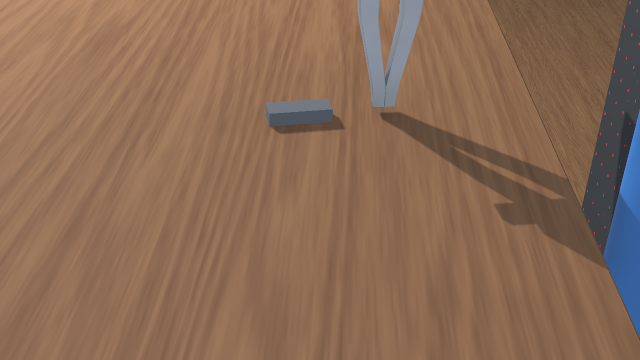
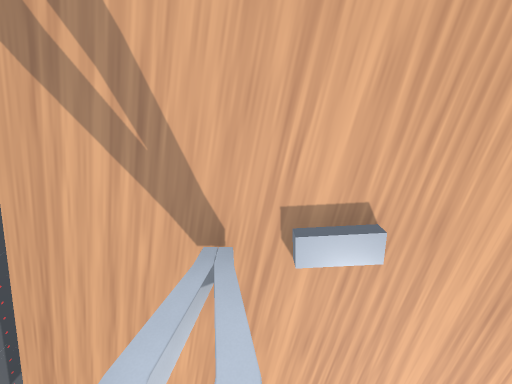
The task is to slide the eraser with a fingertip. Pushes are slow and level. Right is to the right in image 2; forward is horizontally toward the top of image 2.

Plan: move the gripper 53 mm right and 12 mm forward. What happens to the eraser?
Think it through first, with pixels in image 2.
The push goes from (218, 256) to (308, 238).
In image 2, it goes mostly right.
The center of mass is at (337, 246).
The push's line passes above the center of mass.
Pushing right, above the center of mass, turns it clockwise.
Answer: It slides, and turns clockwise by about 10° (seen from above).

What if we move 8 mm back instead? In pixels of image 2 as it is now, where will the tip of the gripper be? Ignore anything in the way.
(219, 267)
